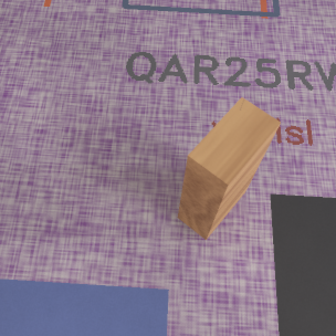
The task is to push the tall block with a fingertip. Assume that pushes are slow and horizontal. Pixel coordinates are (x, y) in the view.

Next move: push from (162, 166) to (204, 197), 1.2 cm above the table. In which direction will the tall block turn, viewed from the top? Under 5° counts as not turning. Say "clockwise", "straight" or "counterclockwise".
counterclockwise
